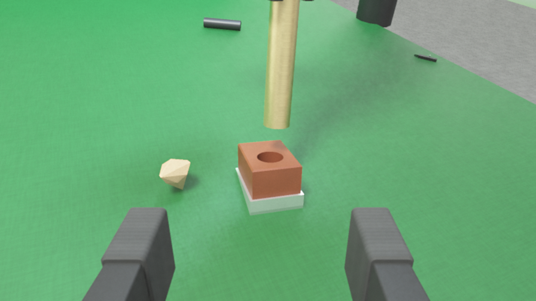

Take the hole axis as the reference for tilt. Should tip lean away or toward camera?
away

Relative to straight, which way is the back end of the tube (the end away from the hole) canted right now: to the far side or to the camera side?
Far side

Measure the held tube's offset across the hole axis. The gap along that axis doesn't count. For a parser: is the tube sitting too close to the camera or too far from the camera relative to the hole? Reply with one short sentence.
It is too far from the camera.
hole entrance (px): (270, 156)
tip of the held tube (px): (276, 124)
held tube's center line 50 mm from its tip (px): (281, 52)
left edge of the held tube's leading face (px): (263, 124)
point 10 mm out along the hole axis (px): (270, 144)
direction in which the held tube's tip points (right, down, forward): [-0.06, 0.93, 0.37]
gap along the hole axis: 21.6 mm
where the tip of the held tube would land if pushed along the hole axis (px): (275, 152)
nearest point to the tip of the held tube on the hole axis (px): (270, 128)
